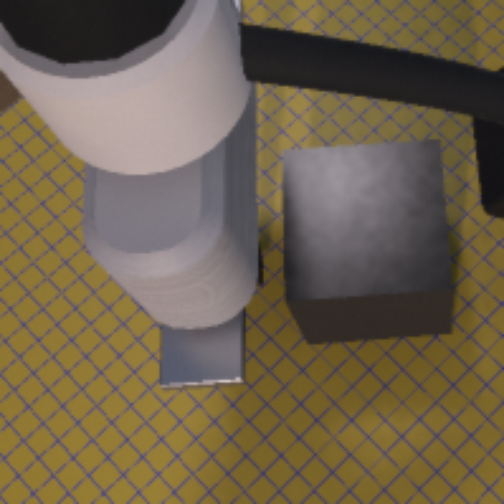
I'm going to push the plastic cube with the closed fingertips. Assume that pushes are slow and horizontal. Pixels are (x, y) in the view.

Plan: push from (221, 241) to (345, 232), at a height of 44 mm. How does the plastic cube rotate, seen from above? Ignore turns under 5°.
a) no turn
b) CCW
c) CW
a
